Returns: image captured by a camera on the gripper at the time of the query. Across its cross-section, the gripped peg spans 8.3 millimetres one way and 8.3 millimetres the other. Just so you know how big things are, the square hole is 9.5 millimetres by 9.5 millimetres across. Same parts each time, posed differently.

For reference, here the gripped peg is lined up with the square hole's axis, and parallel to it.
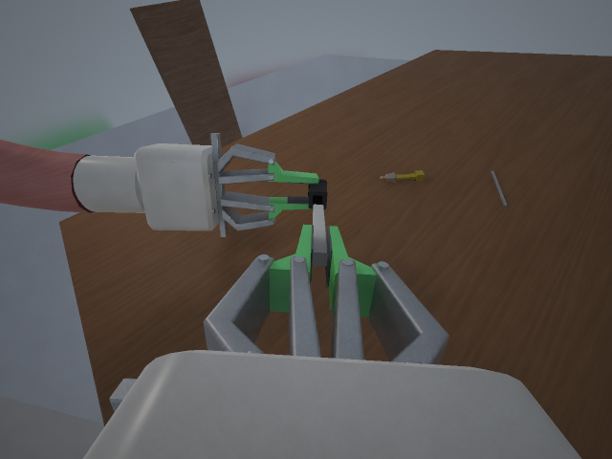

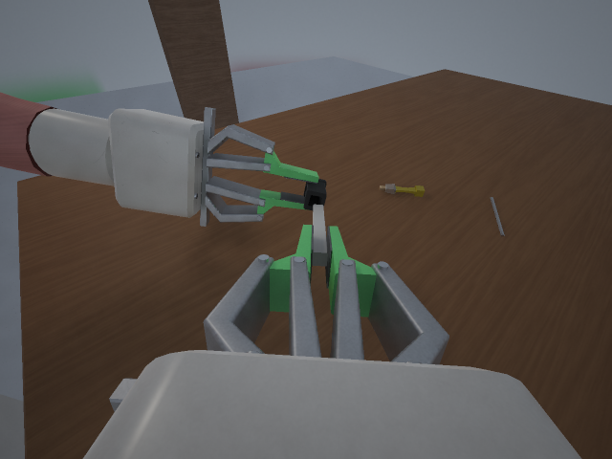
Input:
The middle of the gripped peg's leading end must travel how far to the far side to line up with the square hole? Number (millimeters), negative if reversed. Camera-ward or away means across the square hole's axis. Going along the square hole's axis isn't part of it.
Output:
-6.4

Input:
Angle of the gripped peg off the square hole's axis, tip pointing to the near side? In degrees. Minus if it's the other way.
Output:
0

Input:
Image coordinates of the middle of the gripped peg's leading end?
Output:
[318, 209]

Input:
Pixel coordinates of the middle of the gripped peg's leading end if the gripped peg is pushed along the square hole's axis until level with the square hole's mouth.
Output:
[318, 208]
